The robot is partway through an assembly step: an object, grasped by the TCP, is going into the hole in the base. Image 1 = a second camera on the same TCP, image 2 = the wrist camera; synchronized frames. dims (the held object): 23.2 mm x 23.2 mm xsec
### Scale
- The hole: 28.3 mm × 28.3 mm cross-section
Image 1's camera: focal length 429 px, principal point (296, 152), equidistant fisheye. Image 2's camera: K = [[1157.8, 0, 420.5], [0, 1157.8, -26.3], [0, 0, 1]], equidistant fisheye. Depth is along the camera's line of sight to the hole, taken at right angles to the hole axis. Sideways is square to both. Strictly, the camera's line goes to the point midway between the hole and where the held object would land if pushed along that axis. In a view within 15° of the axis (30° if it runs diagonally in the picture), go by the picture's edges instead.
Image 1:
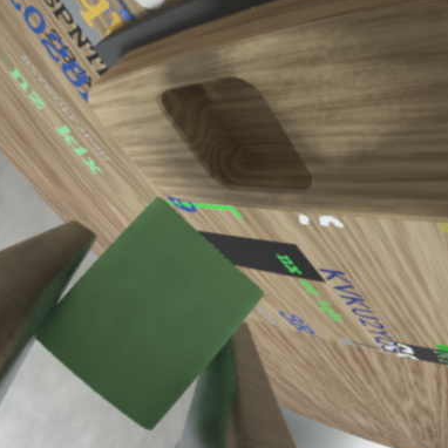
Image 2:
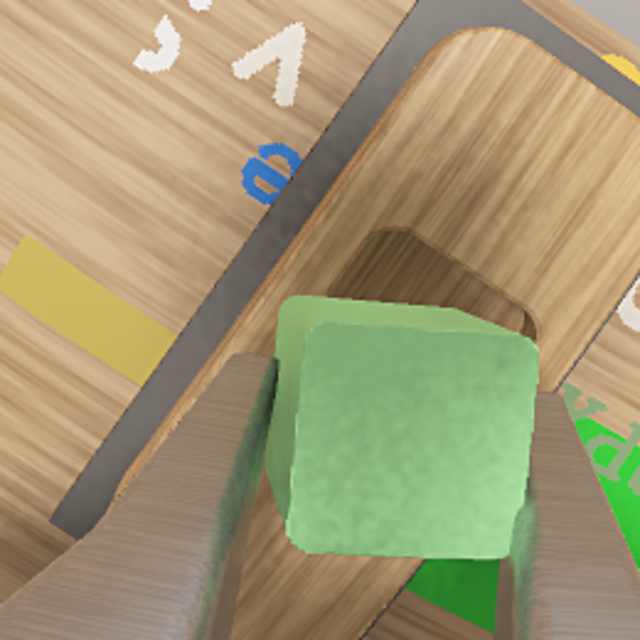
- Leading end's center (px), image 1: (199, 249)
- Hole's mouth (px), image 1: (231, 142)
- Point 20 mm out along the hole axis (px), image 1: (174, 220)
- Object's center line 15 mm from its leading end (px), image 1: (144, 312)
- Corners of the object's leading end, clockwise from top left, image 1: (158, 193), (269, 295), (230, 289), (146, 212)
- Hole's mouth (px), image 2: (410, 354)
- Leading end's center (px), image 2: (367, 395)
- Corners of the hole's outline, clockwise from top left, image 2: (386, 216), (551, 327), (434, 483), (269, 378)
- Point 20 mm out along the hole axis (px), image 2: (422, 398)
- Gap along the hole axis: 21.5 mm
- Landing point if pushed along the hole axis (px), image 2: (362, 348)
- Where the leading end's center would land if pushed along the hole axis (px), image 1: (257, 163)
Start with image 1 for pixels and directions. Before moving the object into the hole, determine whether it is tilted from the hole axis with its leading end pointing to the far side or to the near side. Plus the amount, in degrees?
8° to the near side
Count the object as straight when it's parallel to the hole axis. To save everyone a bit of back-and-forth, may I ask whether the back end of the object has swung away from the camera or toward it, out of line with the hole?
Away
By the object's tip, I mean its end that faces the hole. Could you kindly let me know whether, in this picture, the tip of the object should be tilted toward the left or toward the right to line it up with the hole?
The tip should be tilted toward the left.
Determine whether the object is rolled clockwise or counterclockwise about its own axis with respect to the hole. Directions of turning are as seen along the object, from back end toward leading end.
Counterclockwise
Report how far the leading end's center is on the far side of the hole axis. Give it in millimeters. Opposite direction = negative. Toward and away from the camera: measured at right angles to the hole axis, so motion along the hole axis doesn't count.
0.9
